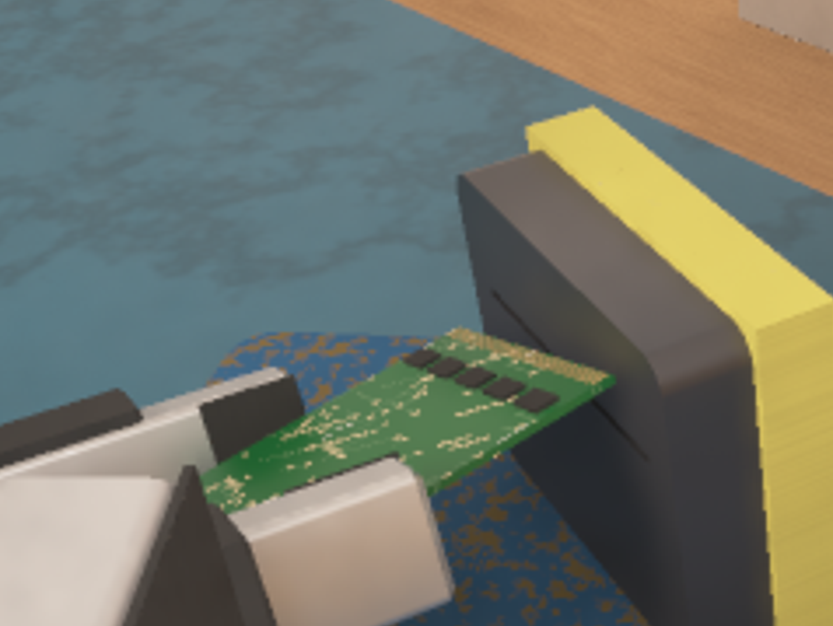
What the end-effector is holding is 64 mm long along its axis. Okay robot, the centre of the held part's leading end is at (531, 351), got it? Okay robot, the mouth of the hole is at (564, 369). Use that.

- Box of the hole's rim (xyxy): [492, 288, 647, 463]
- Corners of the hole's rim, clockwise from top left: (492, 288), (646, 454), (647, 463), (494, 297)
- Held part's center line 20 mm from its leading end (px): (444, 403)
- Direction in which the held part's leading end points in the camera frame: [0.77, -0.51, 0.39]
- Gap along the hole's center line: 0.43 cm
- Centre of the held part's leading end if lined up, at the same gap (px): (544, 377)
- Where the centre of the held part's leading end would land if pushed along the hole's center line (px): (552, 344)

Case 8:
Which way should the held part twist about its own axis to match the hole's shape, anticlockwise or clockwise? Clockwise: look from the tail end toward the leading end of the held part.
Clockwise

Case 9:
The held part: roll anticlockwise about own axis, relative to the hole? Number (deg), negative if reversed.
18.3

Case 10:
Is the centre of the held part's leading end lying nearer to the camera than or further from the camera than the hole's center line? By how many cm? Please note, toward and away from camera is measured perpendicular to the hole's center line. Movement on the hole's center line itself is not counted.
Can't tell exactly from this view: somewhere between 0.00 cm and 1.10 cm further. A closer look or another angle would help.

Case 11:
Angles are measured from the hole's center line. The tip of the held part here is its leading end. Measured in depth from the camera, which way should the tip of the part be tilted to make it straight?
Toward the camera

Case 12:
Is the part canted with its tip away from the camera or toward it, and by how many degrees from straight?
Tip away from the camera, 1.7°
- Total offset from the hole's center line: 0.58 cm
